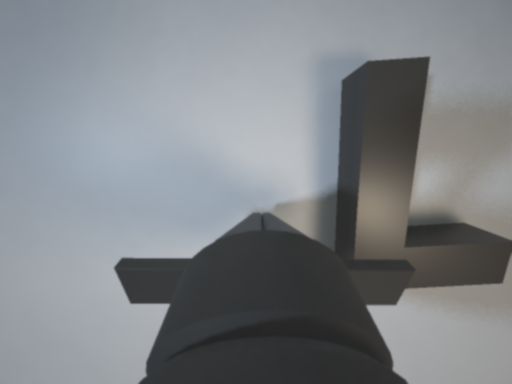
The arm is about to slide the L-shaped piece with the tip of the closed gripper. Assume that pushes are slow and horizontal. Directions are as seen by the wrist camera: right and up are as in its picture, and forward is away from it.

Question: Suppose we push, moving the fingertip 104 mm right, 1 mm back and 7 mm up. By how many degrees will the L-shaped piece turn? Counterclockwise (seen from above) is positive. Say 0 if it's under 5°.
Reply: 0

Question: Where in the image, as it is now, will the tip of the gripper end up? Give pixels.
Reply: (427, 209)

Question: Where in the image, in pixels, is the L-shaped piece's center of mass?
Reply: (392, 210)

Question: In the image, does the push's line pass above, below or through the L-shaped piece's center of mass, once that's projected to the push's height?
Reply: Through it
